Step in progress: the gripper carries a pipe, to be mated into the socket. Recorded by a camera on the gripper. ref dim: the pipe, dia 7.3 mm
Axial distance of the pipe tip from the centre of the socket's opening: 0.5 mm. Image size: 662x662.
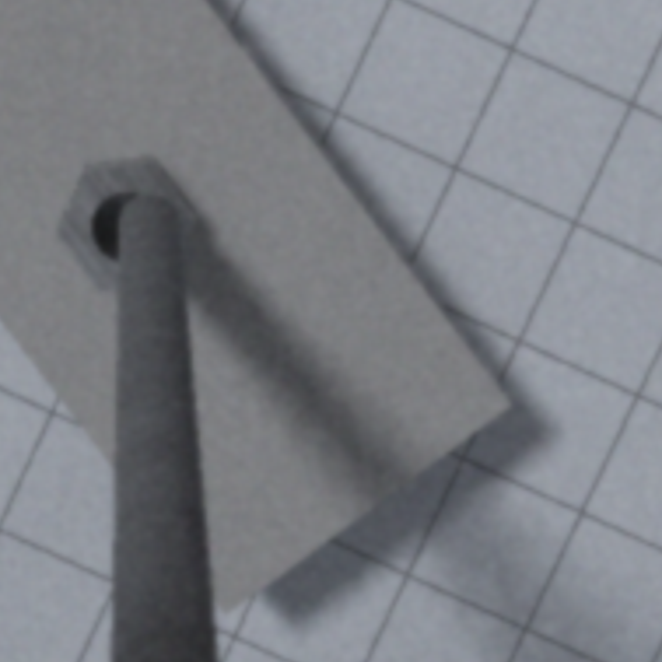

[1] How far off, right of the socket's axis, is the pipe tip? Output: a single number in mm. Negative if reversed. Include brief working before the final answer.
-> Tip at [149, 223], socket at [126, 227]
Gap along the axis ≈ 0.5 mm
Pushed straight in, it lands at [149, 222]
Its miss has a component of 23.2 px right
Scale that way ≈ 8.4 px/mm
Offset = 23.2 / 8.4 = 2.8 mm
Answer: 2.8
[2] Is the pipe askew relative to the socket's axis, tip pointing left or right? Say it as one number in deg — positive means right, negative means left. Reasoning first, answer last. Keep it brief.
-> Tip at [149, 223]
50 mm back along its center line: [155, 384]
If it were straight, that would be at [142, 338]
The difference has a component of 12.8 px right
At about 10.84 px/mm, that's 12.8 / 10.84 = 1.2 mm
Its tail end leans asin(1.2 / 50) = 1° that way, so its tip points left
Answer: -1
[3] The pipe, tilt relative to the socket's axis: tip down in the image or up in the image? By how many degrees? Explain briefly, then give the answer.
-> Tip at [149, 223]
50 mm back along its center line: [155, 384]
If it were straight, that would be at [142, 338]
The difference has a component of 46.4 px down in the image
At about 10.71 px/mm, that's 46.4 / 10.71 = 4.3 mm
Its tail end leans asin(4.3 / 50) = 5° that way, so its tip points up in the image
Answer: 5° up
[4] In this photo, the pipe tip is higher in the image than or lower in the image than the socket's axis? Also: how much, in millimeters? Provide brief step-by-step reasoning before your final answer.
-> Tip at [149, 223], socket at [126, 227]
Gap along the axis ≈ 0.5 mm
Pushed straight in, it lands at [149, 222]
Its miss has a component of 4.7 px up in the image
Scale that way ≈ 8.33 px/mm
Offset = 4.7 / 8.33 = 0.6 mm
Answer: 0.6 mm higher
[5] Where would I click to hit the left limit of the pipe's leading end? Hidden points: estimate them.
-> [119, 223]
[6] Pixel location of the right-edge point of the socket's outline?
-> [162, 227]
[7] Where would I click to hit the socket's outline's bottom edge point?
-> [126, 262]
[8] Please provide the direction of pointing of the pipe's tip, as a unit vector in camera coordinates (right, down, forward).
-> [-0.01, -0.13, 0.99]
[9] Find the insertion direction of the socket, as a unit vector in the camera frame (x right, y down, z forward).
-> [0.01, -0.05, 1.00]
